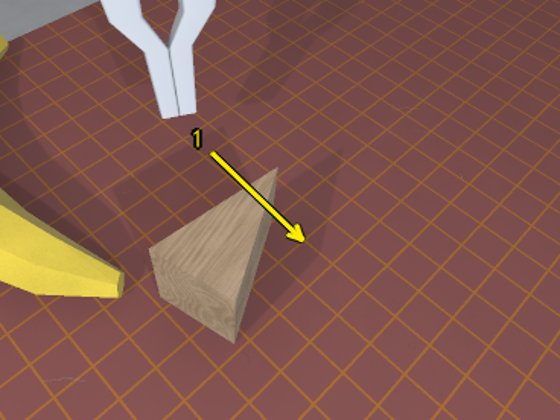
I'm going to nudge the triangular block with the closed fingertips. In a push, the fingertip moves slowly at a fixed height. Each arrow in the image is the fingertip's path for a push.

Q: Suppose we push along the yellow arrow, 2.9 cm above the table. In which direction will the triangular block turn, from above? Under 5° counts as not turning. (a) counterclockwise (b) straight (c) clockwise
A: c
